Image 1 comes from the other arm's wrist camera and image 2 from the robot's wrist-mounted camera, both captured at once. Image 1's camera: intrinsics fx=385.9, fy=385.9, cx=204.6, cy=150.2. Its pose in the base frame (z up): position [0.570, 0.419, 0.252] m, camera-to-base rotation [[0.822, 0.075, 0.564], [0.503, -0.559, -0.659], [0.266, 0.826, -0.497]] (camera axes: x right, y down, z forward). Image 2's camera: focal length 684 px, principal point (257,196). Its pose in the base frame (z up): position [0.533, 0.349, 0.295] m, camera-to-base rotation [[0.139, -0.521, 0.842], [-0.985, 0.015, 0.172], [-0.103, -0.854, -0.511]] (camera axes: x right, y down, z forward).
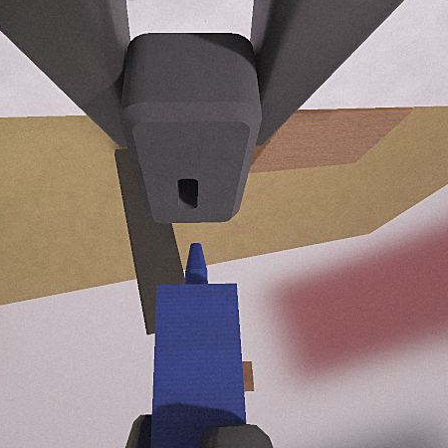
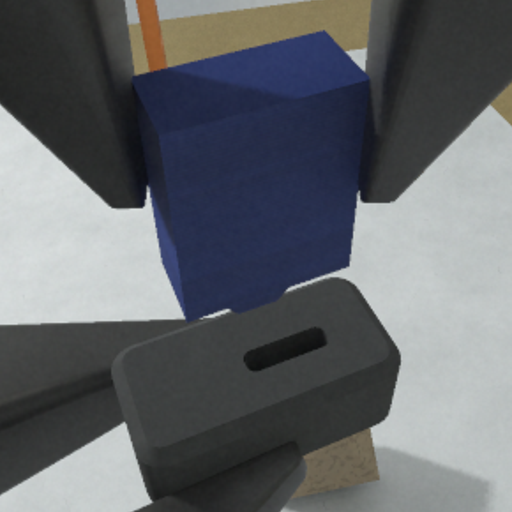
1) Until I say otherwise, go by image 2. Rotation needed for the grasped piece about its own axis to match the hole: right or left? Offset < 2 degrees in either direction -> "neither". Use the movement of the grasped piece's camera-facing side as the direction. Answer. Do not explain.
neither
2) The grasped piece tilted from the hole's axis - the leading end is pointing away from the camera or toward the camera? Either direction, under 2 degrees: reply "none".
none
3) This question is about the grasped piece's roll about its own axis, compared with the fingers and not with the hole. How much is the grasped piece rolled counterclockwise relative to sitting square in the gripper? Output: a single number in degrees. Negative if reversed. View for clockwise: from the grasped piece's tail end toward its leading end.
21
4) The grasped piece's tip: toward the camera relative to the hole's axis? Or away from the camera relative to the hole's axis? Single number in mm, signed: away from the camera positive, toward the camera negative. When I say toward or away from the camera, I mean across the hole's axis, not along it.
-0.4
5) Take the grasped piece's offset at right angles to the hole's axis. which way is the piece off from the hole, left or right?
left
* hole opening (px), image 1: (187,194)
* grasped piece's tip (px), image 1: (195,249)
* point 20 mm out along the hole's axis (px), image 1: (188,304)
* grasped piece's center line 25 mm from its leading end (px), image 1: (198,433)
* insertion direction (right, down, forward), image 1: [-0.03, -0.85, 0.53]
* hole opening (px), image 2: (286,348)
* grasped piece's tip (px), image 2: (256,302)
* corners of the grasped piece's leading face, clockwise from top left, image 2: (231,305), (275,290), (280,299), (236,315)
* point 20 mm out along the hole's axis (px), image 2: (288,263)
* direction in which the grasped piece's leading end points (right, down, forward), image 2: [0.02, 0.72, 0.69]
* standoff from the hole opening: 12.1 mm
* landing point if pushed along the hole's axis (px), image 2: (257,350)
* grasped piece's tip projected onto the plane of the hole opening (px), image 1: (194,185)
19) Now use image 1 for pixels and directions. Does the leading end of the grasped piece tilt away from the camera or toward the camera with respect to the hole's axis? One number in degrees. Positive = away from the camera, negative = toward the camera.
0
